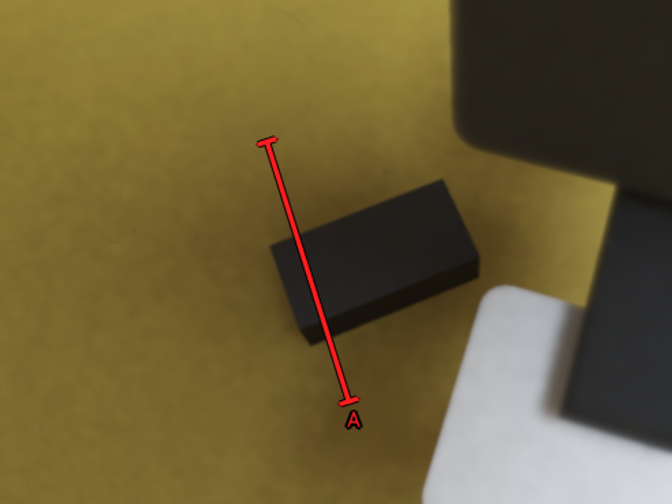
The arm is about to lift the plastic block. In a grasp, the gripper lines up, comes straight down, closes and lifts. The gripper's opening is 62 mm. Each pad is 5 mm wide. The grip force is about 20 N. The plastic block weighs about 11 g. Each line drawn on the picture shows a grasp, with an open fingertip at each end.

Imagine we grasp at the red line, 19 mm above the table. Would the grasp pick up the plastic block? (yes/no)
no
